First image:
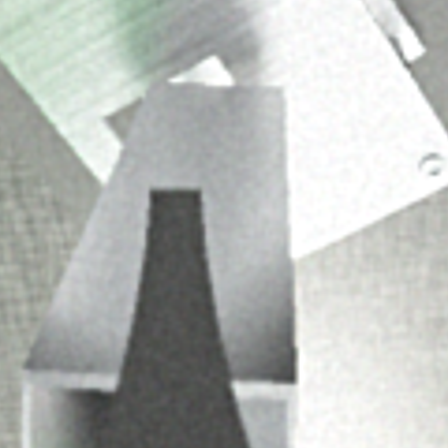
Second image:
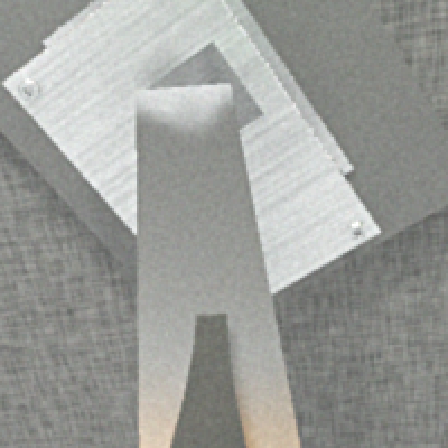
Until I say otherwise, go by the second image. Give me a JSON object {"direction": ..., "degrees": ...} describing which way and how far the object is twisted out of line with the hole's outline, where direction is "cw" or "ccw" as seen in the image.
{"direction": "cw", "degrees": 33}
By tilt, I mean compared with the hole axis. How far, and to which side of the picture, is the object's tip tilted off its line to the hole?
7° to the left
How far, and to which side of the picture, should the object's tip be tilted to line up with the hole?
7° to the right
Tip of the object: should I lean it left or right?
Right.
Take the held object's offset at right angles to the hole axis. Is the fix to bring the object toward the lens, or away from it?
Toward the lens, 3 mm.
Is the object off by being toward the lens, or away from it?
Away from the lens, 3 mm.
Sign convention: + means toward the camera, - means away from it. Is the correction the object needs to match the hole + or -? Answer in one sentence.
The correction is +.
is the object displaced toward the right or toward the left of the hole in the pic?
toward the left
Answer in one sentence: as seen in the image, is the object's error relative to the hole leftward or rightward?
Its error is leftward.
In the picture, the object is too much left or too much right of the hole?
Too much left
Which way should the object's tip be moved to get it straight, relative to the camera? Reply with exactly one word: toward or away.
away
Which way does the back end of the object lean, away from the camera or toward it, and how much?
Away from the camera, 16 degrees.
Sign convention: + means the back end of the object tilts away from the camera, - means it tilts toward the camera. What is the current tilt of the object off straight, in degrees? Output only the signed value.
+16
